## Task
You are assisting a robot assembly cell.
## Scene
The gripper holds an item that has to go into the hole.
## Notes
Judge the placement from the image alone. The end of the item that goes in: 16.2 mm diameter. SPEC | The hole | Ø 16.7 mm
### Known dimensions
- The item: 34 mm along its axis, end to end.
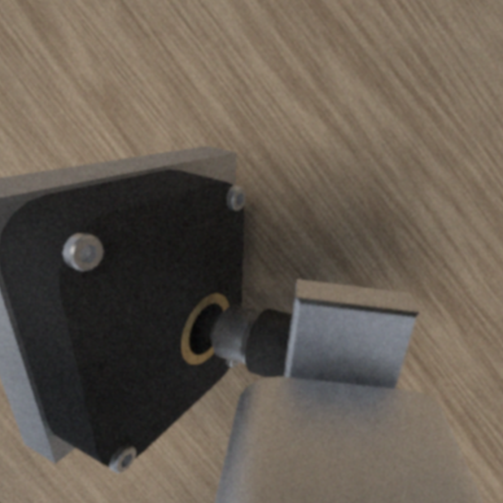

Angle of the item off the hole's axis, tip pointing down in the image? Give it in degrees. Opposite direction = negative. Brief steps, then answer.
Tip at (221, 329)
20 mm back along its center line: (280, 345)
If it were straight, that would be at (278, 351)
The difference has a component of 6.0 px up in the image
At about 3.51 px/mm, that's 6.0 / 3.51 = 1.7 mm
Its tail end leans asin(1.7 / 20) = 5° that way, so its tip points down in the image
So: +5
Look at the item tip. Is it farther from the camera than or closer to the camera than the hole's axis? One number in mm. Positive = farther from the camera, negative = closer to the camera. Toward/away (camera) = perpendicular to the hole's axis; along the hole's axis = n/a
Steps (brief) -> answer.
Tip at (221, 329), hole at (207, 329)
Gap along the axis ≈ 3.5 mm
Pushed straight in, it lands at (212, 325)
Its miss has a component of 3.4 px farther from the camera
Scale that way ≈ 1.72 px/mm
Offset = 3.4 / 1.72 = 2.0 mm
So: +2.0
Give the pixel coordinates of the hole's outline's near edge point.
(192, 323)
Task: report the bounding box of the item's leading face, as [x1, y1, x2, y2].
[210, 311, 231, 347]
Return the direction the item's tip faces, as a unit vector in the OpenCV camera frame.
[-0.92, -0.21, 0.32]
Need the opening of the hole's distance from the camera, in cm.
12.4 cm
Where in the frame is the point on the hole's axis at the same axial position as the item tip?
(216, 332)
